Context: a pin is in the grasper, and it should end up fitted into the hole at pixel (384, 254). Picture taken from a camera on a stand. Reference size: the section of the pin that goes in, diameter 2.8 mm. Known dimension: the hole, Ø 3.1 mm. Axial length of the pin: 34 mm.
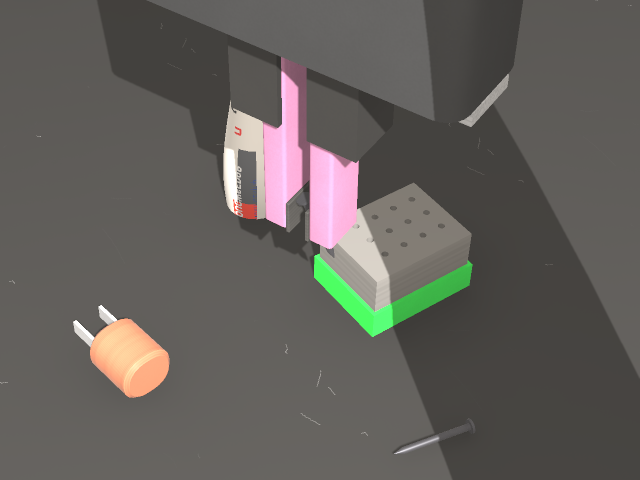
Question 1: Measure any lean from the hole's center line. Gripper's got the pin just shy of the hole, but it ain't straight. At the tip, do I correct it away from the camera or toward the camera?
Toward
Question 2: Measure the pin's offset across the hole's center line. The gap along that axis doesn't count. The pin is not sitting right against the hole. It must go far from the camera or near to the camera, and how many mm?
Far from the camera, by 30.1 mm.
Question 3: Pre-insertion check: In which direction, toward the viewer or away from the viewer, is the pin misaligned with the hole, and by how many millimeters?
Toward the viewer, 30.1 mm
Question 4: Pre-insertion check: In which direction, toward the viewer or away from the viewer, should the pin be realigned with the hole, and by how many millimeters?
Away from the viewer, 30.1 mm
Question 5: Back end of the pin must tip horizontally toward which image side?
Right
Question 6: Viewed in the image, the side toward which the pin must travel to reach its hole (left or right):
Right
